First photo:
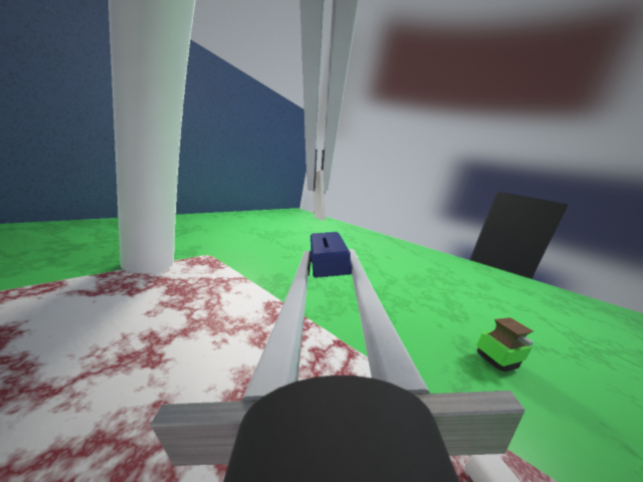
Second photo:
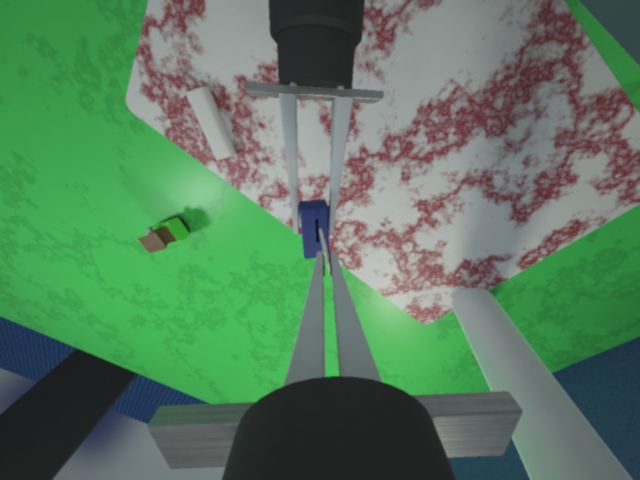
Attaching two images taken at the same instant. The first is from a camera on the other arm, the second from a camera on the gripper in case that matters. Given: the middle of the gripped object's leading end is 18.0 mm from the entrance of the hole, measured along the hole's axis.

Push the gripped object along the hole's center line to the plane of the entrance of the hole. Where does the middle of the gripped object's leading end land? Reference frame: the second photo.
(320, 229)

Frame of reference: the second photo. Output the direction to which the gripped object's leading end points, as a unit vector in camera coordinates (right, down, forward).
[-0.12, -0.55, 0.83]

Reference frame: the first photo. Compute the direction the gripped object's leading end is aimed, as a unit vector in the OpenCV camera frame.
[0.04, 0.98, 0.21]

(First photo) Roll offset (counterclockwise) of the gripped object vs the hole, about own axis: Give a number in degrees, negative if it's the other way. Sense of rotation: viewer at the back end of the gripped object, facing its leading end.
+11

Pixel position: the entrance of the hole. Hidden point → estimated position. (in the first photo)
(325, 242)

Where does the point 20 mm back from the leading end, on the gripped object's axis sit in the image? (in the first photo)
(317, 189)

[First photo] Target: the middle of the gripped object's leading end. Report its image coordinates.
(319, 218)

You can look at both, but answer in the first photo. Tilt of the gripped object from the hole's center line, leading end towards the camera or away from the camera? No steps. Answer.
Towards

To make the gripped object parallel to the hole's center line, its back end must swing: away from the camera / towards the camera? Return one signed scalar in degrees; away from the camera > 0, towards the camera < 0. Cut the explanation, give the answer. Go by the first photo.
-3

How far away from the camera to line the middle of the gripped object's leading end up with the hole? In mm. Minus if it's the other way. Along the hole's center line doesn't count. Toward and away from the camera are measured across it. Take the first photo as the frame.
+1.3

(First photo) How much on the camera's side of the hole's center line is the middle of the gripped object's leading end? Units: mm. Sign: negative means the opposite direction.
+1.3

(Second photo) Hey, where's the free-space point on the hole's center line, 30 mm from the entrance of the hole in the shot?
(321, 249)

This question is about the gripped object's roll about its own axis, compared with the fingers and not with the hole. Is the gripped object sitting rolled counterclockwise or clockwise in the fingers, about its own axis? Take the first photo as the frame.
Counterclockwise

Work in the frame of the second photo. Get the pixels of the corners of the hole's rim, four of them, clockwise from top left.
(314, 219), (318, 219), (319, 242), (316, 242)

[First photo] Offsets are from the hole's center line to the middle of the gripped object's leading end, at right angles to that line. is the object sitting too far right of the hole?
no

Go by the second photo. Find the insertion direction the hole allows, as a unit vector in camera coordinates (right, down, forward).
[-0.14, -0.50, 0.86]

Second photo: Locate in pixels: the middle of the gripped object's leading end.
(323, 240)

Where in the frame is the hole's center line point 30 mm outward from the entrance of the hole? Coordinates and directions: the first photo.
(322, 201)

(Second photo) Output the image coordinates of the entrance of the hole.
(317, 231)

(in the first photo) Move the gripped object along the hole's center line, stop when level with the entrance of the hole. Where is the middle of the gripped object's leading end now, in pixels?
(321, 243)
